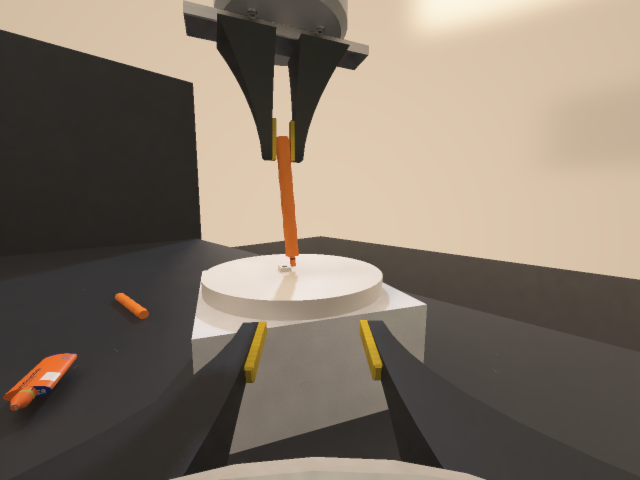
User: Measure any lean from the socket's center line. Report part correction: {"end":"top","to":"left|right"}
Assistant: {"end":"top","to":"right"}
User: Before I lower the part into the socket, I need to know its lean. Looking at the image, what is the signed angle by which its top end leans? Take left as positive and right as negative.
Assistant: 4°
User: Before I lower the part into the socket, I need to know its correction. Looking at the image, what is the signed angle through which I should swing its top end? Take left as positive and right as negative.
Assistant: -4°
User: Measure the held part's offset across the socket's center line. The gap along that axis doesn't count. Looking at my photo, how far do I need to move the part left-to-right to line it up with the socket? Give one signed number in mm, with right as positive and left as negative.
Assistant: -4.9 mm
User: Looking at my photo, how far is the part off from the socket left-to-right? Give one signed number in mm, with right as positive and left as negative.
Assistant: +4.9 mm
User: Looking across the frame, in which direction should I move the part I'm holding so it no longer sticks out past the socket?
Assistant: To the left.
